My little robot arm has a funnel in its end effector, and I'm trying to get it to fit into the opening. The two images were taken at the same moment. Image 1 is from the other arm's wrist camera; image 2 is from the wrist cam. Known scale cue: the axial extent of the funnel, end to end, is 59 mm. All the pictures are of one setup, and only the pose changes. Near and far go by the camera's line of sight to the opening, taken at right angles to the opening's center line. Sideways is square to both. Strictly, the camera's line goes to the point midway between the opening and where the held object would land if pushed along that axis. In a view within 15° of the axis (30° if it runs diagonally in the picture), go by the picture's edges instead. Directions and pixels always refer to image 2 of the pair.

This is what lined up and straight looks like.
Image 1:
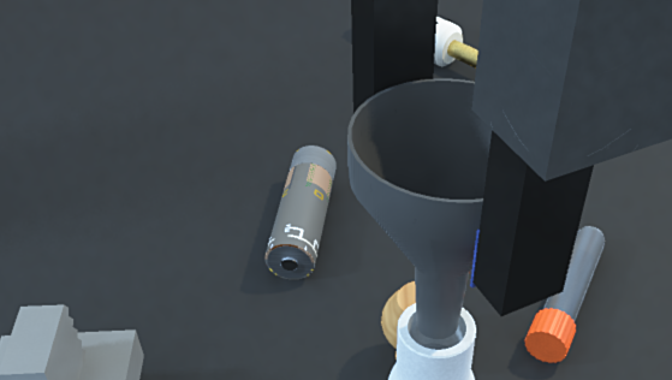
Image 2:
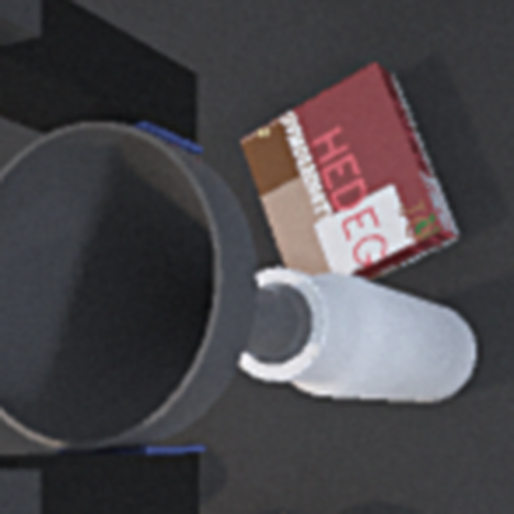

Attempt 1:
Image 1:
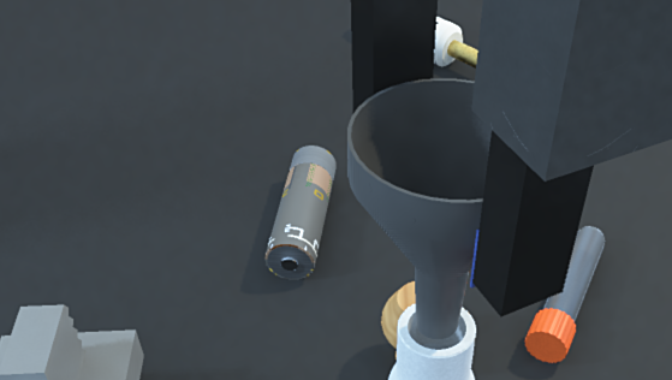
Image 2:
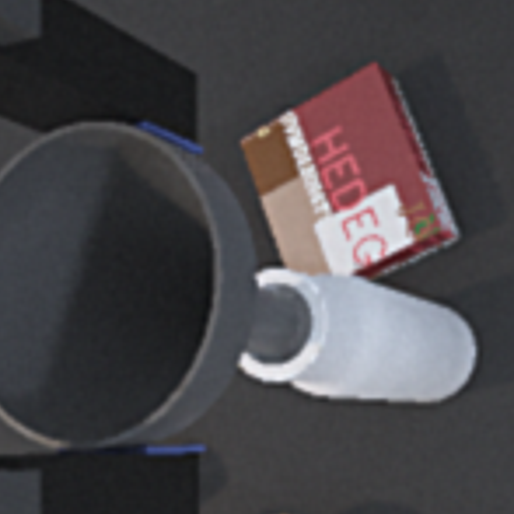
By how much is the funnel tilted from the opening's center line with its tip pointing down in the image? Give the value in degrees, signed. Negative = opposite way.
0.1
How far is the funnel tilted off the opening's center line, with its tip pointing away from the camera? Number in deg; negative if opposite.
0.0
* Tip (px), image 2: [270, 323]

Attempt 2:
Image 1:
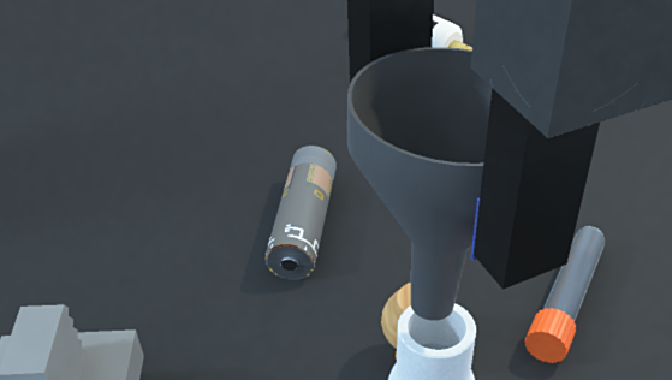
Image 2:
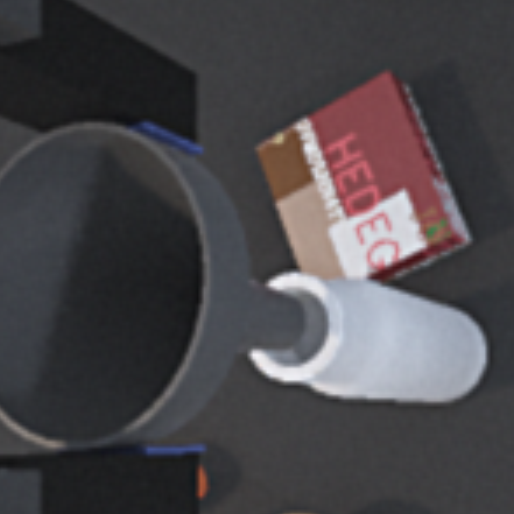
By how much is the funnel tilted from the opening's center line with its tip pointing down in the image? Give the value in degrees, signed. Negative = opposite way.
-0.6
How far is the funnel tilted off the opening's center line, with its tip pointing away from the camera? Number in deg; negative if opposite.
-2.1
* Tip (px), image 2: [279, 321]

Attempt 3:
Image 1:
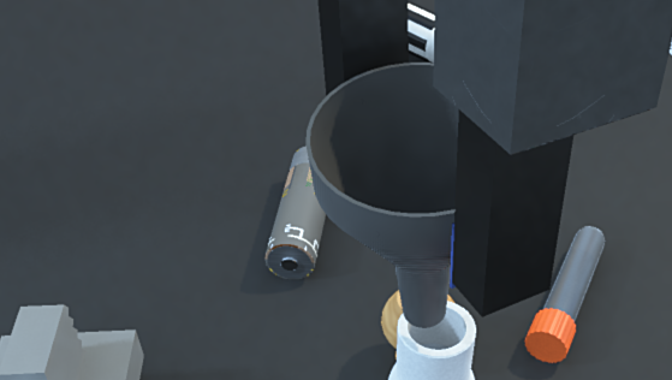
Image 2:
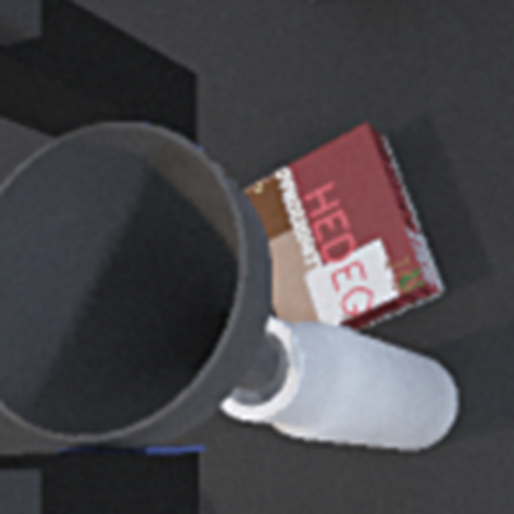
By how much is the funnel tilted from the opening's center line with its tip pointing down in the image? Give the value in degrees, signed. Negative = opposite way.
5.8
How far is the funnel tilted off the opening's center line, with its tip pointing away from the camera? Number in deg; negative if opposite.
5.3
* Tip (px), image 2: [251, 362]

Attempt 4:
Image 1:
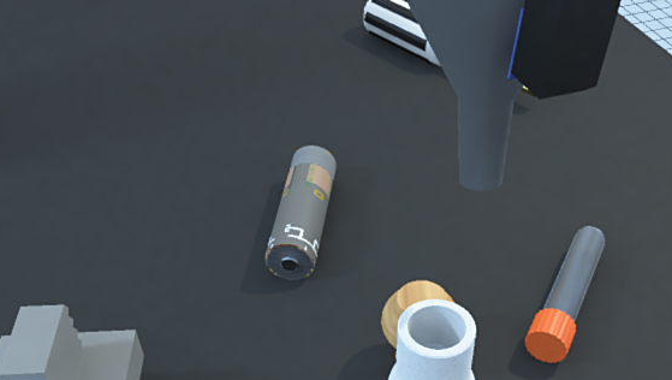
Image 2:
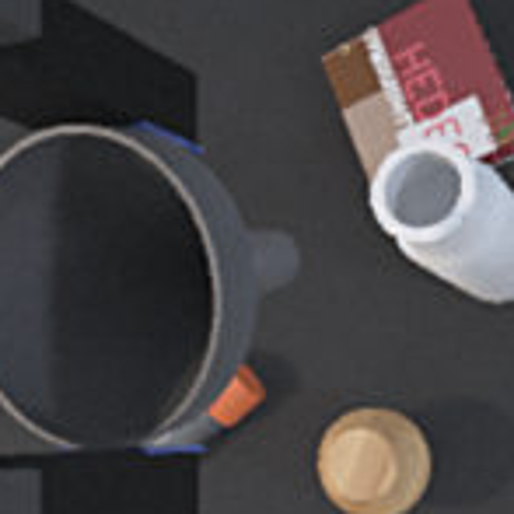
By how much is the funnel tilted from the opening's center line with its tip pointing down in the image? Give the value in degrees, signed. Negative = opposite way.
-13.2
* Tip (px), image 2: [271, 259]

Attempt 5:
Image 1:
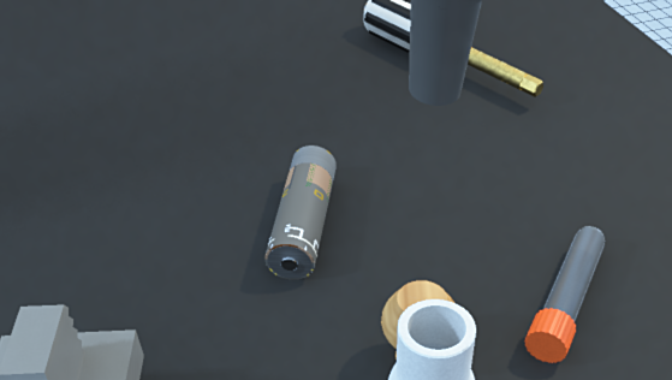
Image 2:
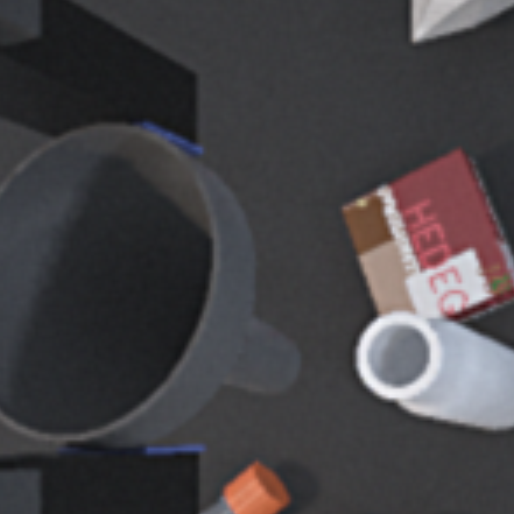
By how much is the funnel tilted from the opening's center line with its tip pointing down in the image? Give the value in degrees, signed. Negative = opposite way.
4.5
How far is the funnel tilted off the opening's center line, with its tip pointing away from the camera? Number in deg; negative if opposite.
-2.0
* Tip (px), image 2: [273, 364]
